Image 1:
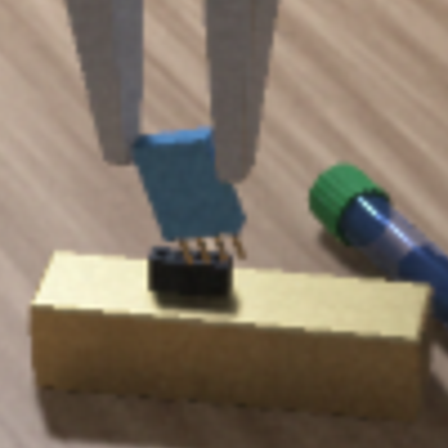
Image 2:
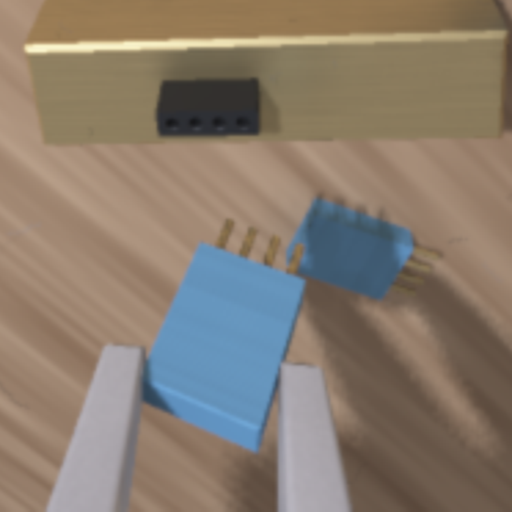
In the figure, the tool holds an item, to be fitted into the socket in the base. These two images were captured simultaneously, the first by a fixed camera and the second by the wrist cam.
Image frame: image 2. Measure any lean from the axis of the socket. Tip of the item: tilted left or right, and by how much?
Right by 17°

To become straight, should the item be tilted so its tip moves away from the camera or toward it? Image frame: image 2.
It should be tilted so its tip moves away from the camera.

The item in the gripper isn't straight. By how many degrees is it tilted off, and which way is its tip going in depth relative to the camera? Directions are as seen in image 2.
3°, tip toward the camera

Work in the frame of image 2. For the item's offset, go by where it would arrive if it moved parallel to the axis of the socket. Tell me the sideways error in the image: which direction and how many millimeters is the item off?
Right, 9.1 mm

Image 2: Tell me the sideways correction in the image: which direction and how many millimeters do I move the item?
Left, 9.1 mm

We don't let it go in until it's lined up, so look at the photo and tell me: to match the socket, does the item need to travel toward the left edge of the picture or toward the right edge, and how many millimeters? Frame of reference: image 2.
Toward the left edge, 9.1 mm

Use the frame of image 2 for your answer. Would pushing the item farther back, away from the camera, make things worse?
Yes

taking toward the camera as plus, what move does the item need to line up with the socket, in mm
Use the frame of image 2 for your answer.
+11.9 mm

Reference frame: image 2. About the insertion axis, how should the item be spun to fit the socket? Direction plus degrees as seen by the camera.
CCW 8°
